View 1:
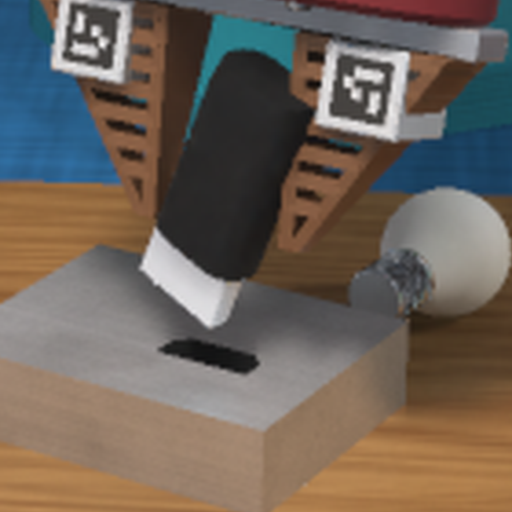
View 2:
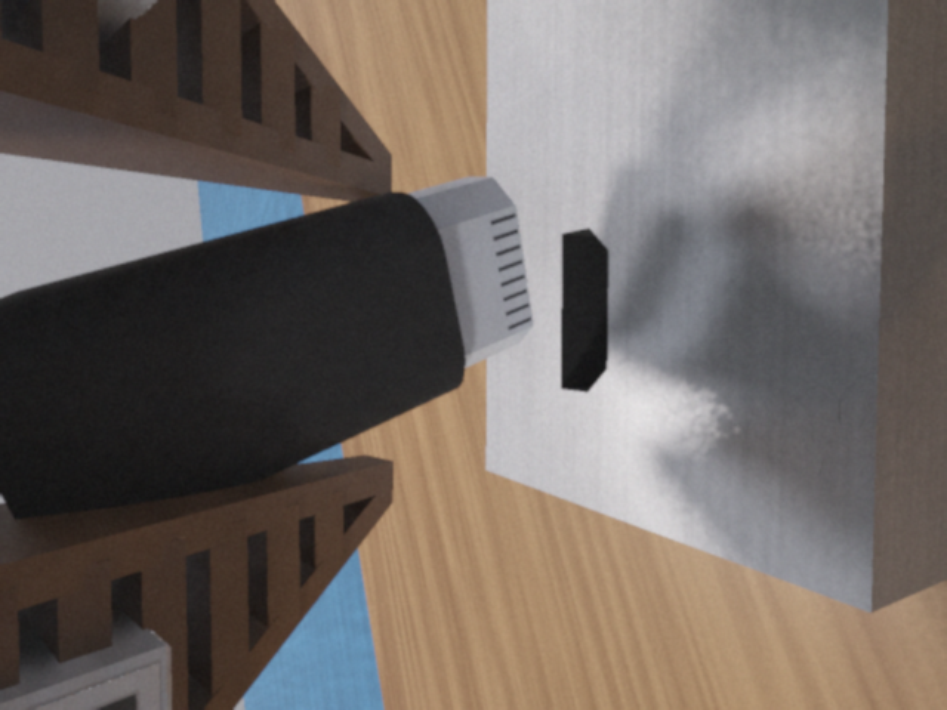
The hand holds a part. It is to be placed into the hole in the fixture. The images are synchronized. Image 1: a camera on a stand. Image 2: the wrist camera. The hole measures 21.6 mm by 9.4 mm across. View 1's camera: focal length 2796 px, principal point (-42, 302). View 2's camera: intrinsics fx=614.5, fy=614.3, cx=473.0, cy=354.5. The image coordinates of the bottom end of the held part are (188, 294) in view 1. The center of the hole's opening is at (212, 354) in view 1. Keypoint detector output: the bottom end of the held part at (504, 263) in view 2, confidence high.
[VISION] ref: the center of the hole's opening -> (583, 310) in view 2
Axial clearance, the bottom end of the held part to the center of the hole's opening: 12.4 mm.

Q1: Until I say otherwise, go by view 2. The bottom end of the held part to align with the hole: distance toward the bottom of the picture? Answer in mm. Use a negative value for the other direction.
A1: 6
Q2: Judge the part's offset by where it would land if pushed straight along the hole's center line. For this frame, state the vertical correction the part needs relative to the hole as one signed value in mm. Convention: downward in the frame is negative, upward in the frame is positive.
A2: -6 mm
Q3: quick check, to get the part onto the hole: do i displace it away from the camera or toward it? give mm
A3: toward the camera, 1 mm
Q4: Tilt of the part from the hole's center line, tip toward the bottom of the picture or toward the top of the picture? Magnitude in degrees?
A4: up, 20 degrees
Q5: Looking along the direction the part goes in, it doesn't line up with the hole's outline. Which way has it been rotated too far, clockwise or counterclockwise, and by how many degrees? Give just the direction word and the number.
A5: clockwise 12
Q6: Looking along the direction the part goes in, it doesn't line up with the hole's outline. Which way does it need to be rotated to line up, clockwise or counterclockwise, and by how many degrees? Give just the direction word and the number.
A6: counterclockwise 12
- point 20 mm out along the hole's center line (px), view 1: (213, 265)
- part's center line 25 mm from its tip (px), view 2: (314, 333)
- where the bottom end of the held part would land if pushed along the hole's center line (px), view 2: (582, 268)
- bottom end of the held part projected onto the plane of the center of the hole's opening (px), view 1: (188, 349)
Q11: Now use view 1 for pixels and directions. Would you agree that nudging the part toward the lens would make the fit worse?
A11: No
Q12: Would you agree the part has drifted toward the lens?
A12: No
